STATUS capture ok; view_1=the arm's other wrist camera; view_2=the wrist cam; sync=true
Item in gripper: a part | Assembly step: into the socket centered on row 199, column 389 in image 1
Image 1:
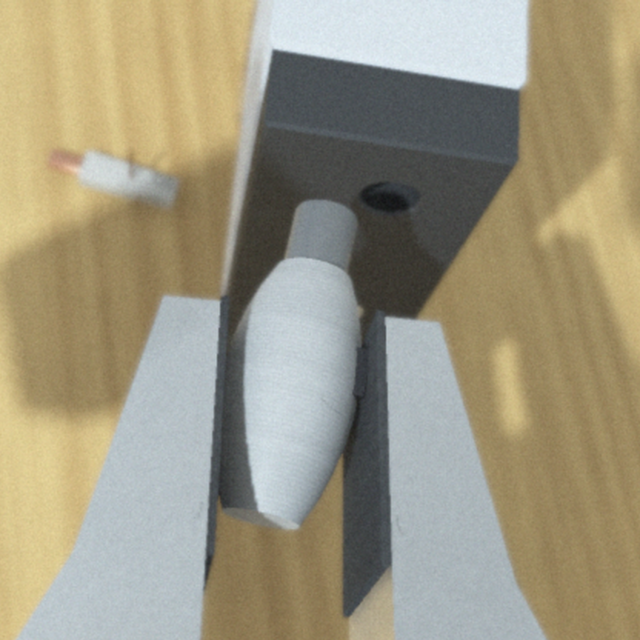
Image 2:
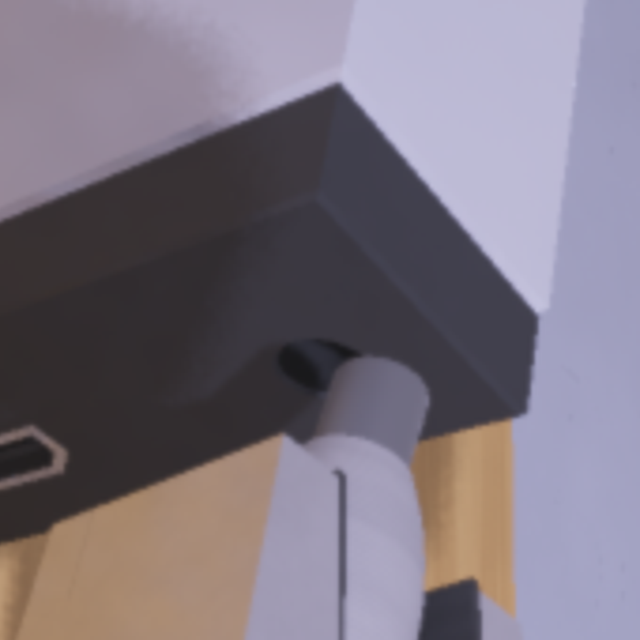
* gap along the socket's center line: 11.8 mm
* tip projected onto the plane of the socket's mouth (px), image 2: [403, 251]

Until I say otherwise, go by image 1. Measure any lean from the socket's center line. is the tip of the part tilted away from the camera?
no

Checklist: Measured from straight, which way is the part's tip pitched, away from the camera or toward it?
The tip is pitched 2.6° toward the camera.
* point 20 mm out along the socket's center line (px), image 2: [283, 586]

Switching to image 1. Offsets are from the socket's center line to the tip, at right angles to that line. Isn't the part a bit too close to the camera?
Yes
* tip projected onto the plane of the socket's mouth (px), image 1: [335, 123]
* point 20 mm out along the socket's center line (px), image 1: [380, 344]
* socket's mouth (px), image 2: [322, 369]
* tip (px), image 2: [381, 387]
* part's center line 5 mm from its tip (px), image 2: [363, 445]
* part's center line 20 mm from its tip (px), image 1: [289, 385]
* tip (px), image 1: [327, 215]

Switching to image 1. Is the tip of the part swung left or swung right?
It's swung right.

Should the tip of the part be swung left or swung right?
It should be swung left.

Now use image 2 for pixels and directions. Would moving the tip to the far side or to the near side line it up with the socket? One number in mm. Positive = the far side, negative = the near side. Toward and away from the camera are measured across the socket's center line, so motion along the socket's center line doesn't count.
16.5

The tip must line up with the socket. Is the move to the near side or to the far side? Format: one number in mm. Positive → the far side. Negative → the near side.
16.5
